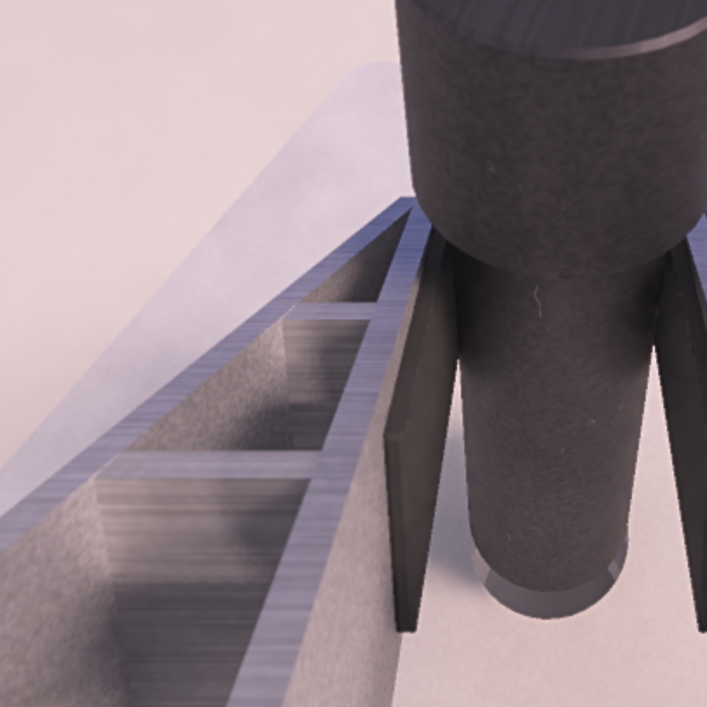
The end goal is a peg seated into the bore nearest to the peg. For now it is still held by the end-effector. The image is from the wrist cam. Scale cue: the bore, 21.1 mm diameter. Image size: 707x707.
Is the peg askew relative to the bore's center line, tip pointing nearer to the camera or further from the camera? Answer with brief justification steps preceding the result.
If it were straight, the peg would be seen about 23° from end-on
It's seen about 27° from end-on
Its rear end leans 27 - 23 = 4° further from the camera, so its tip points nearer to the camera
Answer: nearer

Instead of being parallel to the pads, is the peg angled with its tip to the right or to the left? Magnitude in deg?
left, 1 deg

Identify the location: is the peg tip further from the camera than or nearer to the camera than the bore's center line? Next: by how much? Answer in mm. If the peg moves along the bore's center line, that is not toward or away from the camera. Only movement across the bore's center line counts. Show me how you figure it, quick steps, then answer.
Tip at [548, 518], bore at [549, 535]
Gap along the axis ≈ 3.2 mm
Pushed straight in, it lands at [549, 528]
Its miss has a component of 6.5 px further from the camera
Scale that way ≈ 7.55 px/mm
Offset = 6.5 / 7.55 = 0.9 mm
Answer: further, 0.9 mm

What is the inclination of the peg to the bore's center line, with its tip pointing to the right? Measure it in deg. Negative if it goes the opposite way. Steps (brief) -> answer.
Tip at [548, 518]
50 mm back along its center line: [558, 274]
If it were straight, that would be at [532, 304]
The difference has a component of 28.7 px to the right
At about 10.16 px/mm, that's 28.7 / 10.16 = 2.8 mm
Its rear end leans asin(2.8 / 50) = 3° that way, so its tip points to the left
Answer: -3

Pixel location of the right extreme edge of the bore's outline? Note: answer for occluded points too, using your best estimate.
[628, 527]

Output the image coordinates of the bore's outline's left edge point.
[469, 542]

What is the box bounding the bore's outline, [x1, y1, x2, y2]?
[469, 459, 628, 618]

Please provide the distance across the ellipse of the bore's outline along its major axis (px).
161 px

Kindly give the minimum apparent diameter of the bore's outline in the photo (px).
158 px

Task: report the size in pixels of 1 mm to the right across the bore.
7.6

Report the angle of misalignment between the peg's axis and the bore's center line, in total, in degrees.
5 deg
